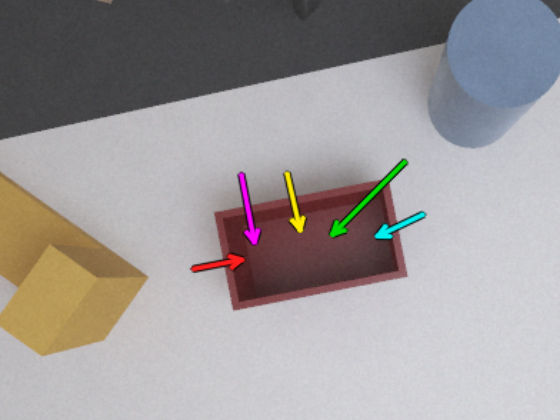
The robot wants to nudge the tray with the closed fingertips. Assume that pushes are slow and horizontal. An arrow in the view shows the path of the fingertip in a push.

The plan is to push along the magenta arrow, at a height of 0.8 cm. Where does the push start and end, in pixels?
From (241, 174) to (254, 242)

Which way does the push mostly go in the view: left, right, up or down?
down

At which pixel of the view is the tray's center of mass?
(315, 247)

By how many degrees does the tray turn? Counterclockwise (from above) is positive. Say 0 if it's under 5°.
27
